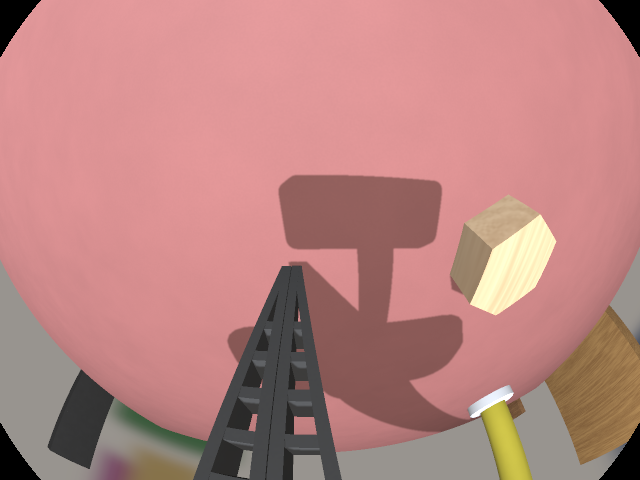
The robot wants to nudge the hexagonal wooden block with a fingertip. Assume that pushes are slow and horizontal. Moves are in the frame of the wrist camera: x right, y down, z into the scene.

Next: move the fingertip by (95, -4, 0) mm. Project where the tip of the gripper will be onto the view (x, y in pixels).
(497, 256)

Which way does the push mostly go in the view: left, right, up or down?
right

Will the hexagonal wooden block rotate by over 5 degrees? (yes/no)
no

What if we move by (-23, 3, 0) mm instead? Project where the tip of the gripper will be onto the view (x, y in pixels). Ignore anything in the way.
(235, 278)

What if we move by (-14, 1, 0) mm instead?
(257, 273)

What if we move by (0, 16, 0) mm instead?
(293, 313)
